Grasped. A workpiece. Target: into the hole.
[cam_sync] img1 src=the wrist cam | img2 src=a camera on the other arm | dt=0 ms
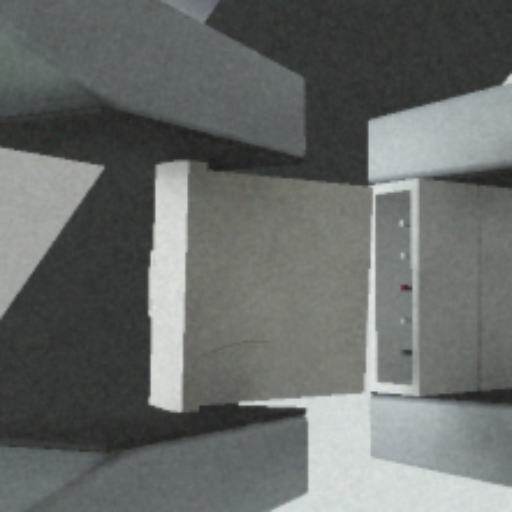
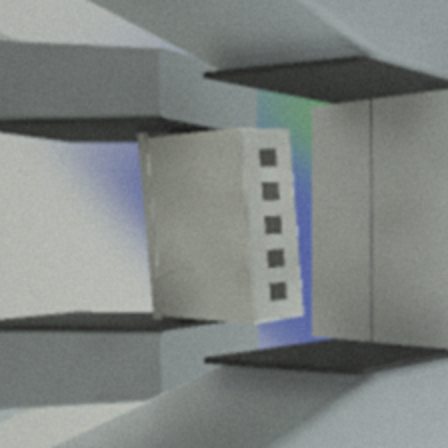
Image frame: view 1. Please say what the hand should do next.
Roll the workpiece 5° anticlockwise, as seen from its tail end. Move the workpiece 3.8 mm away from the viewer. Then guide it straight in.

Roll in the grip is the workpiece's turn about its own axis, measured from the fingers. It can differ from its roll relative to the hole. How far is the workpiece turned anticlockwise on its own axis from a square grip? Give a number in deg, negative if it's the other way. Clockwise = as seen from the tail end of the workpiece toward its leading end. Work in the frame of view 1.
-5
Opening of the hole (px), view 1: [393, 288]
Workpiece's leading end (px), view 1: [353, 289]
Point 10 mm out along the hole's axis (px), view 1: [329, 287]
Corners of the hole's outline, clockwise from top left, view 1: [374, 194], [411, 189], [412, 385], [376, 382]
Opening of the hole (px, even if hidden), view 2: [347, 222]
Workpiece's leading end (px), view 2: [273, 224]
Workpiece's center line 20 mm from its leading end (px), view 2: [186, 225]
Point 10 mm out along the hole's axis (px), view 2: [297, 223]
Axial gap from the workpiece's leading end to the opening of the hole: 9.2 mm
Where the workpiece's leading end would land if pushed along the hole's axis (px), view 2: [320, 224]
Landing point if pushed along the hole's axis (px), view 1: [412, 289]
